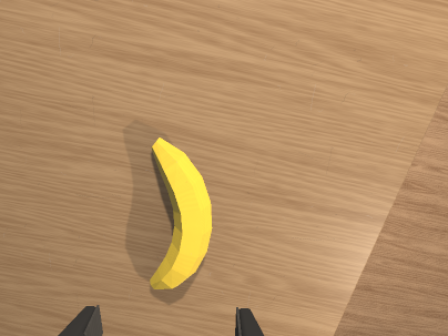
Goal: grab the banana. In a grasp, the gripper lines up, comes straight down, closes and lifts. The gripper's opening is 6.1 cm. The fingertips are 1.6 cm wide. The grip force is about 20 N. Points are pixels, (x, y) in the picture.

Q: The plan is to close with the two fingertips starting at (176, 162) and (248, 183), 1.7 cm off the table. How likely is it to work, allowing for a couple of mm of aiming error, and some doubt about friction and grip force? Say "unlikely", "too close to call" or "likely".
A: unlikely
